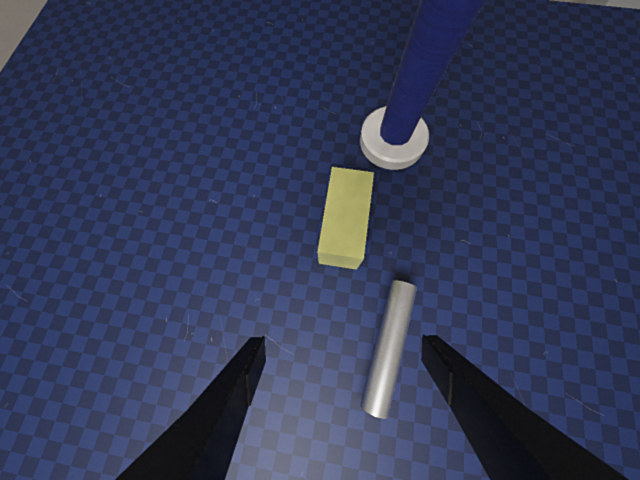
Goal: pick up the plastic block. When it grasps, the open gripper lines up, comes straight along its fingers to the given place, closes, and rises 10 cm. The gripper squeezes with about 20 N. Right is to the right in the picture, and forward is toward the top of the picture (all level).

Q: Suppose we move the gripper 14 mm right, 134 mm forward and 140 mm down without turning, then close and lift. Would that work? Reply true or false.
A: true
